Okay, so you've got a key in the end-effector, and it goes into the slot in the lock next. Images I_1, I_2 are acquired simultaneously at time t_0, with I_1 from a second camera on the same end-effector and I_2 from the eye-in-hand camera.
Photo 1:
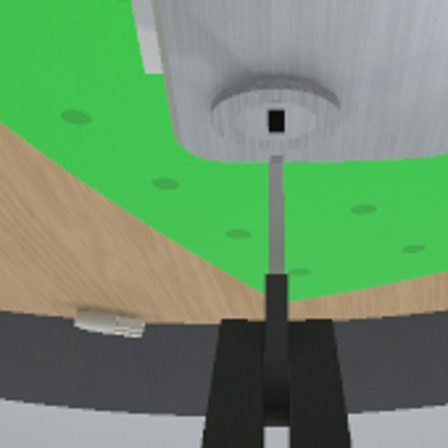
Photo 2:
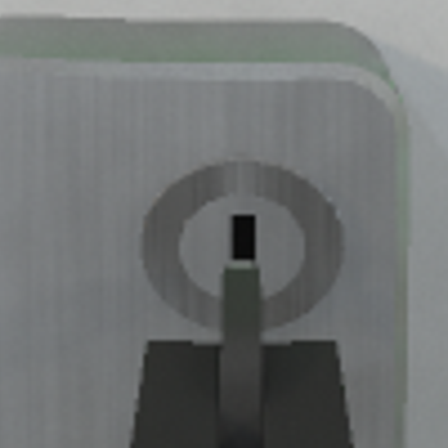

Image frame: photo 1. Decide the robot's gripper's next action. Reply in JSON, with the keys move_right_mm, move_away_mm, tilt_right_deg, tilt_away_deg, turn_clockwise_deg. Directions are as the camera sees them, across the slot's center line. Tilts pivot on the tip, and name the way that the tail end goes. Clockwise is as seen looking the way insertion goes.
{"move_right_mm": -0.1, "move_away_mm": 0.0, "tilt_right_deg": 0, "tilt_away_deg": 0, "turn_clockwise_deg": 0}
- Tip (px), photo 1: [276, 158]
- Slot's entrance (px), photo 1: [276, 121]
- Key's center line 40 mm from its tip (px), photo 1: [276, 375]
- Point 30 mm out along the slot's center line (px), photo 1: [276, 274]
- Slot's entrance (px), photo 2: [242, 248]
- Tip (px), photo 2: [241, 270]
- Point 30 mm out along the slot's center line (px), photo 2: [242, 344]
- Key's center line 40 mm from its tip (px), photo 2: [241, 418]
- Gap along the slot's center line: 8 mm
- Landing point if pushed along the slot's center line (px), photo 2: [241, 248]
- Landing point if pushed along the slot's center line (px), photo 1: [276, 121]
